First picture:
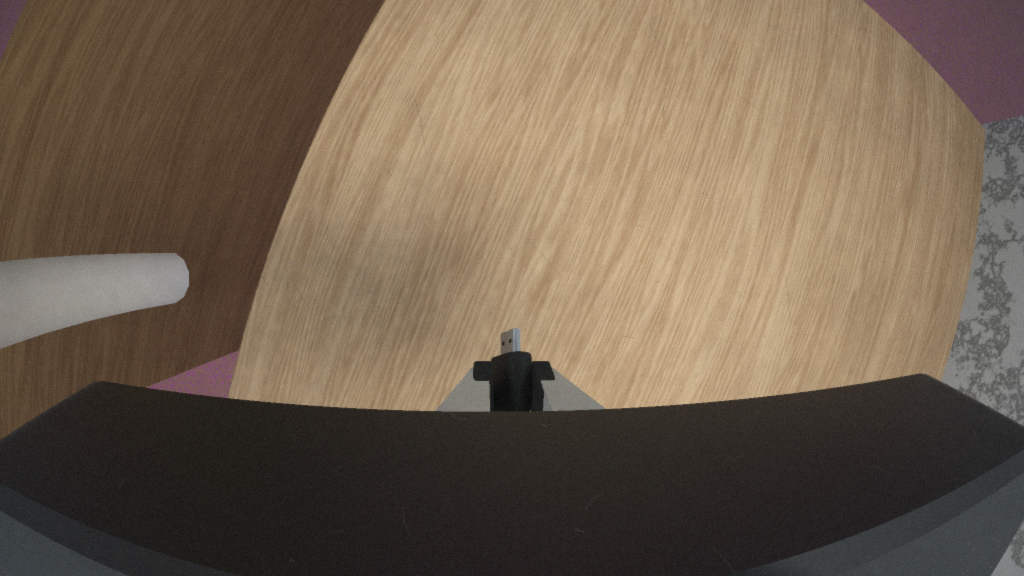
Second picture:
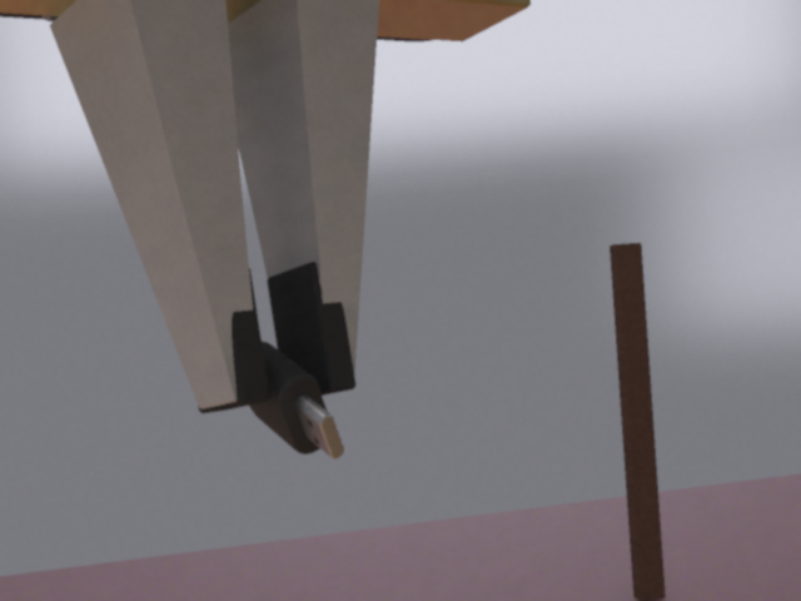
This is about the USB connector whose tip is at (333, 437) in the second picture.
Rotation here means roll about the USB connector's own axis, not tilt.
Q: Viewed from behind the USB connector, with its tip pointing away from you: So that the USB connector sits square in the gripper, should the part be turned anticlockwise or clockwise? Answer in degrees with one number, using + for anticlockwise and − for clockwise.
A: 29

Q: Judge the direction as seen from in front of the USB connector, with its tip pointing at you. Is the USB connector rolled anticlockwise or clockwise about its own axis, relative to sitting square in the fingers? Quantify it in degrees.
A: 29° anticlockwise

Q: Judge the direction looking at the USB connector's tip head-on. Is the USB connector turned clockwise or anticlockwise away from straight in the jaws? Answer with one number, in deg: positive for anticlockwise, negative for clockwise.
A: 29
